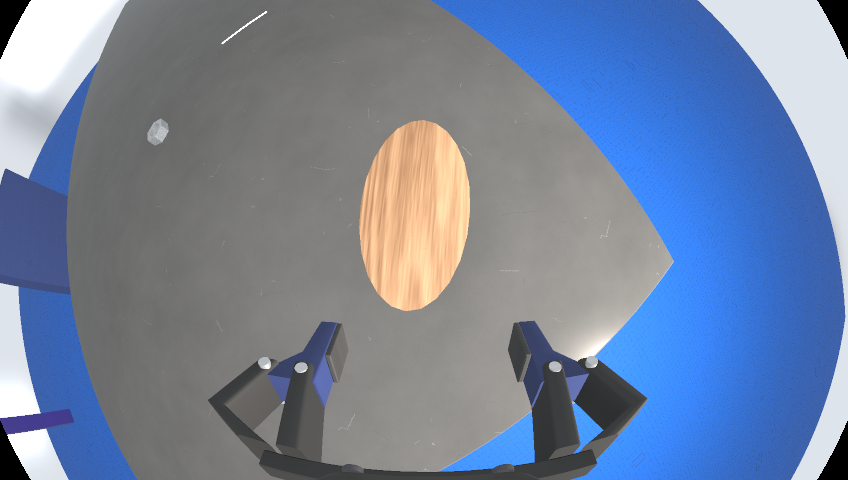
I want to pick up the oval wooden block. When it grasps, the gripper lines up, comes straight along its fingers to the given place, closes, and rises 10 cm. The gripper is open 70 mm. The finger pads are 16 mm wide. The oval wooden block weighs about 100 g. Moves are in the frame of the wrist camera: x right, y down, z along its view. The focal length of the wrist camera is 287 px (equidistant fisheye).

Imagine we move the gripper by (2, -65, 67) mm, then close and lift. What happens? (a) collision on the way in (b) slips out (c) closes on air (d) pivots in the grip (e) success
a

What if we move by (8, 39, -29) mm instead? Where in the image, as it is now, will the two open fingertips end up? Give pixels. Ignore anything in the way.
(357, 453) and (539, 446)

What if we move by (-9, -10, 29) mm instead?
(343, 300) and (478, 300)
